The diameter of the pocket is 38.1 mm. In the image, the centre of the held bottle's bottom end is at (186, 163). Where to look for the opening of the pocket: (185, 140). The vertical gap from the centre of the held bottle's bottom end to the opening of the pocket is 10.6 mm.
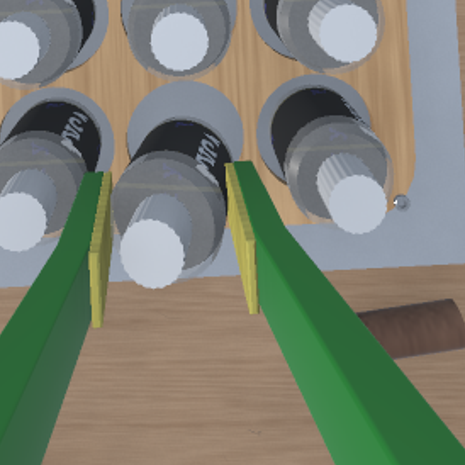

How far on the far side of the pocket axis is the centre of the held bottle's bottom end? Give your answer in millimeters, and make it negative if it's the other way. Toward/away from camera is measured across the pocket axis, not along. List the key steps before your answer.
Leading end at (186, 163), pocket at (185, 140)
Gap along the axis ≈ 10.6 mm
Pushed straight in, it lands at (186, 147)
Its miss has a component of 7.2 px farther from the camera
Scale that way ≈ 3.16 px/mm
Offset = 7.2 / 3.16 = 2.3 mm
So: 2.3
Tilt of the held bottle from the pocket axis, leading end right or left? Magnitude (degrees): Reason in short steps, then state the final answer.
Leading end at (186, 163)
30 mm back along its center line: (167, 212)
If it were straight, that would be at (188, 219)
The difference has a component of 20.8 px left
At about 4.04 px/mm, that's 20.8 / 4.04 = 5.1 mm
Its back end leans asin(5.1 / 30) = 10° that way, so its leading end points right
So: Right, 10 deg
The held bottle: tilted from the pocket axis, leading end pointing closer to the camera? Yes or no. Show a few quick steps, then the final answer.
Leading end at (186, 163)
30 mm back along its center line: (167, 212)
If it were straight, that would be at (188, 219)
The difference has a component of 6.8 px closer to the camera
At about 4.11 px/mm, that's 6.8 / 4.11 = 1.7 mm
Its back end leans asin(1.7 / 30) = 3° that way, so its leading end points farther from the camera
So: No
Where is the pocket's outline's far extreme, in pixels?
(187, 200)
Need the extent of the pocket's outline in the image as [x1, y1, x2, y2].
[126, 80, 244, 200]
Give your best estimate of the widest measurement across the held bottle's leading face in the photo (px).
86 px
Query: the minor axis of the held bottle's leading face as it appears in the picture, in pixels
79 px
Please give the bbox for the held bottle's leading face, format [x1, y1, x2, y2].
[146, 120, 227, 205]
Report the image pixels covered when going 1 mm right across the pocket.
3.1
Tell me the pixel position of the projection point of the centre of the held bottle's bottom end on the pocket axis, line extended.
(186, 155)
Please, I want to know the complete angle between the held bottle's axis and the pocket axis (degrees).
10 deg
